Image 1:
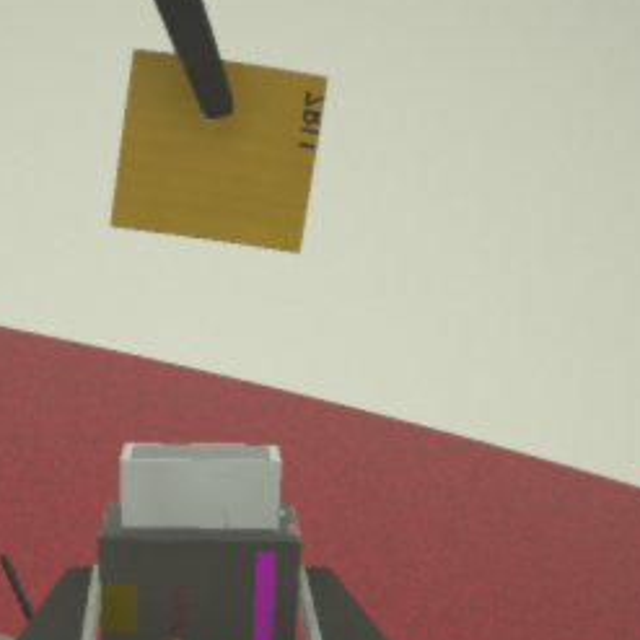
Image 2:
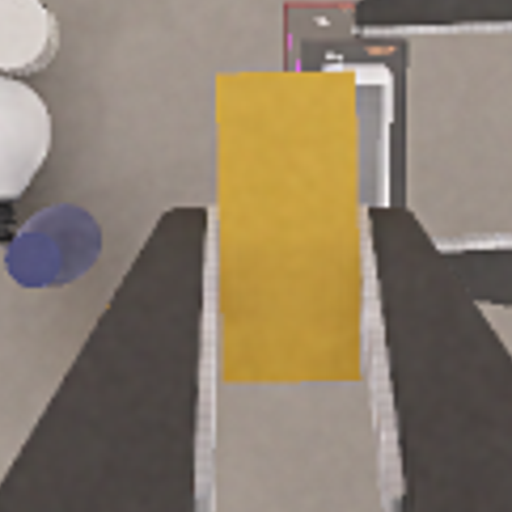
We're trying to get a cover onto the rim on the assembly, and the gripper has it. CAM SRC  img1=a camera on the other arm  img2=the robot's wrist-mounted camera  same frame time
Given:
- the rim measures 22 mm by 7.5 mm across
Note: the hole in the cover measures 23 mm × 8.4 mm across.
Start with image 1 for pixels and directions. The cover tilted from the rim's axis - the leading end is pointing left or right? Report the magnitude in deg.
8 degrees left
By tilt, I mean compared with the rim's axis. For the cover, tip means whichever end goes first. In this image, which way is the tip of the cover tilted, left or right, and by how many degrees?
Left, 8 degrees
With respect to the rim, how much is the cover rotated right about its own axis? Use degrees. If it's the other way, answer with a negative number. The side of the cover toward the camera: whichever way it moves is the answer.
1
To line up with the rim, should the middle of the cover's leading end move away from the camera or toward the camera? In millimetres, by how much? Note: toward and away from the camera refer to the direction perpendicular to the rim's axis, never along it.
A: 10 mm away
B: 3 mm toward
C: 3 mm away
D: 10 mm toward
D
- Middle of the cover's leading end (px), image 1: (204, 236)
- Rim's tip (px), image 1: (200, 452)
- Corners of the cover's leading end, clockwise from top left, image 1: (109, 227), (116, 222), (291, 247), (300, 254)
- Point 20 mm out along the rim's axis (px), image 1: (202, 310)
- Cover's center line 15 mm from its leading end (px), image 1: (219, 134)
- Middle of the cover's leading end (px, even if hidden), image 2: (283, 209)
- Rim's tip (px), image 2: (359, 164)
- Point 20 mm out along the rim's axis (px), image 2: (372, 194)
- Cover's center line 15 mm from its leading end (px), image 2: (286, 220)
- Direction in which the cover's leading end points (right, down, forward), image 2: [0.01, -0.02, 1.00]
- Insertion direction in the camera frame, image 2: [0.01, -0.15, 0.99]
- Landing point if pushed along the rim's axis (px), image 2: (278, 163)
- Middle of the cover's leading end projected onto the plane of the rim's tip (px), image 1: (202, 432)
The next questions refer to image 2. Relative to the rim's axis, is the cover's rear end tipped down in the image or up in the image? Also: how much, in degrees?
8 degrees up
